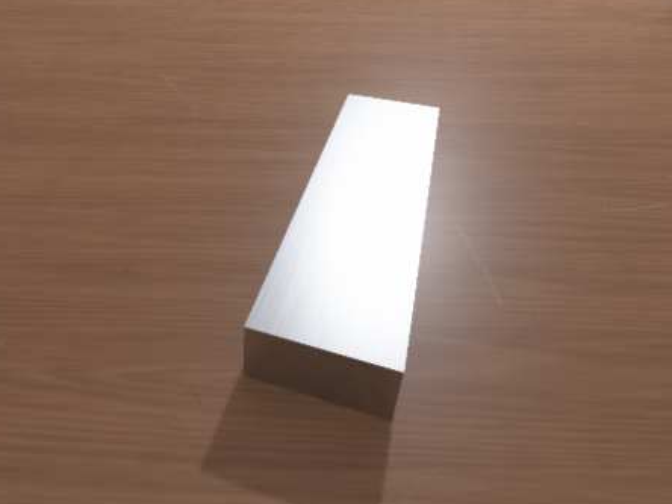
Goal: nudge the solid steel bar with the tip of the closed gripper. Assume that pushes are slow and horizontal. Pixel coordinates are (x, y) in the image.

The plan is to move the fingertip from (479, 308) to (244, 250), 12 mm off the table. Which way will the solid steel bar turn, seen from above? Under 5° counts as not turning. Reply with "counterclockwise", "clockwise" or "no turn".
clockwise
